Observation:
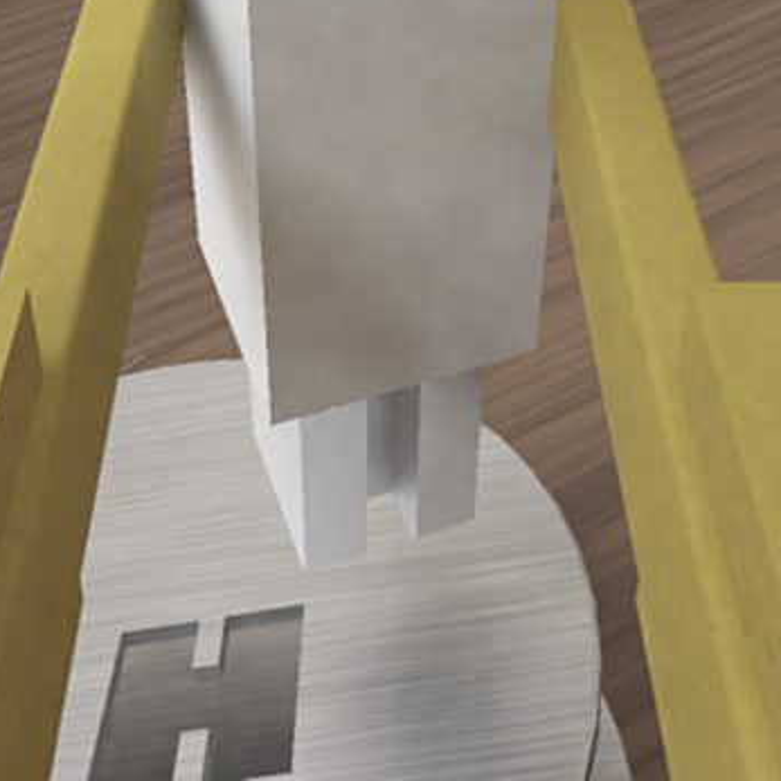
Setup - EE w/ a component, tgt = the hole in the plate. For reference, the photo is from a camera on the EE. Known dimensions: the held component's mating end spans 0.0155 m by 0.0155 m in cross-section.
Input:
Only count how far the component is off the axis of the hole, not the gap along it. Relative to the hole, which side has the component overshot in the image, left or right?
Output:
Right
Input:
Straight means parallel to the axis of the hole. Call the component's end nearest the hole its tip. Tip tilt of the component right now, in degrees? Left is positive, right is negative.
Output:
+8.3°
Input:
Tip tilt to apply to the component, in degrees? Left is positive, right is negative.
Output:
-8.3°
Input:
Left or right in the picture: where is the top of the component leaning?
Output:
Right
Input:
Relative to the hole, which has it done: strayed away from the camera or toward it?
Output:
away
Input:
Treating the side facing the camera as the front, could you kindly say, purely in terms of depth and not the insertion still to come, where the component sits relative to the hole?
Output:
Behind it
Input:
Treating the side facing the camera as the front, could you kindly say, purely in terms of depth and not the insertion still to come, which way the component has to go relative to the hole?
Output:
Toward the front
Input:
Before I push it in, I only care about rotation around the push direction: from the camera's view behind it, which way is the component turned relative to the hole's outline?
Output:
Counterclockwise
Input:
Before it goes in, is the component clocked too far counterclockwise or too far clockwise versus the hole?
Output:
counterclockwise
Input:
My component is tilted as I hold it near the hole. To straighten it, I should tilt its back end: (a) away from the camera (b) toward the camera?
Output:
a
